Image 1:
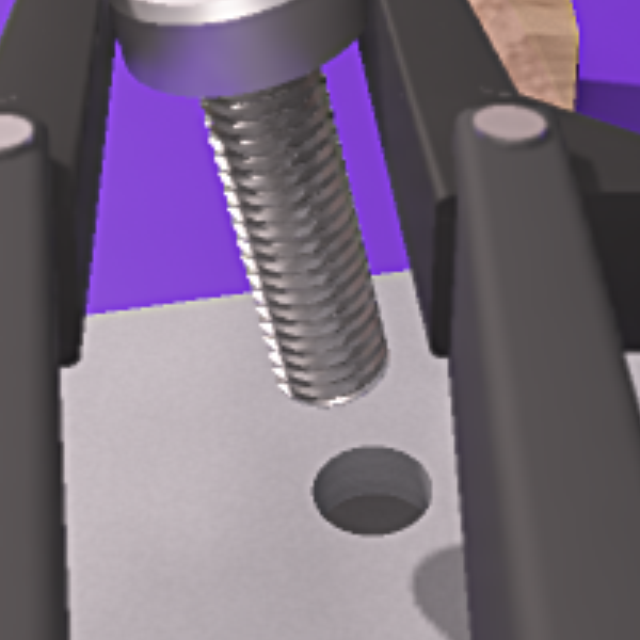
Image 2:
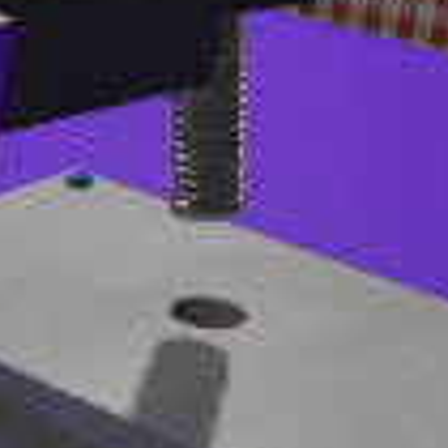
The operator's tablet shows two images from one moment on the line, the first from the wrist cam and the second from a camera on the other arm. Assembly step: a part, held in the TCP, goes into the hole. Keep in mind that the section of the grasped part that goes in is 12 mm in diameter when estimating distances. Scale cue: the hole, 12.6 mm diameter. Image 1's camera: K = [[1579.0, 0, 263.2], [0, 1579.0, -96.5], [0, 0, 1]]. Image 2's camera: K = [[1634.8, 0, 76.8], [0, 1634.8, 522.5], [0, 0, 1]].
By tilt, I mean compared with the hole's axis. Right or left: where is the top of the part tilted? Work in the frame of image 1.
left
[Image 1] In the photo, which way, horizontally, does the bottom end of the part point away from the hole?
Right
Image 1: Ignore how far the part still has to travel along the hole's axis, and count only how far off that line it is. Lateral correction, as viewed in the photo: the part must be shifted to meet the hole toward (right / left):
Right
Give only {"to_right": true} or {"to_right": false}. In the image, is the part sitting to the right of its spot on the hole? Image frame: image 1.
{"to_right": false}
